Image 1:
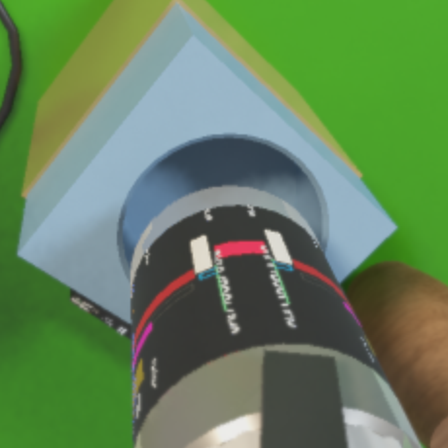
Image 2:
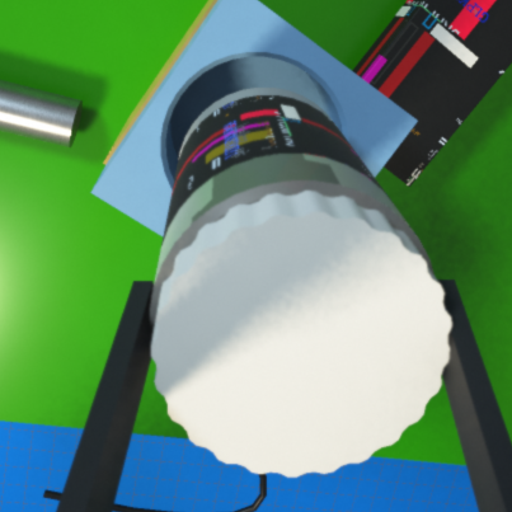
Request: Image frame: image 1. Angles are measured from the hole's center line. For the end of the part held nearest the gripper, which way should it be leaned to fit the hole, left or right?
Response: right
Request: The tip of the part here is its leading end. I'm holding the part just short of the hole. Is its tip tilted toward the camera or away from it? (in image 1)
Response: Away from the camera.
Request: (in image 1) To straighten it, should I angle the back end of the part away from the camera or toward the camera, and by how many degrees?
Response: Away from the camera, 2.1 degrees
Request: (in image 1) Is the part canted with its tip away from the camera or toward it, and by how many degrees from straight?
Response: Tip away from the camera, 2.1°
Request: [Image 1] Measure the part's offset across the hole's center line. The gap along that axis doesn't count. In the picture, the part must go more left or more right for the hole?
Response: More right
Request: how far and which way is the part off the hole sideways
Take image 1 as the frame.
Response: 3.3 mm left
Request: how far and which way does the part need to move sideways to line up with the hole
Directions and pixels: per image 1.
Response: 3.3 mm right
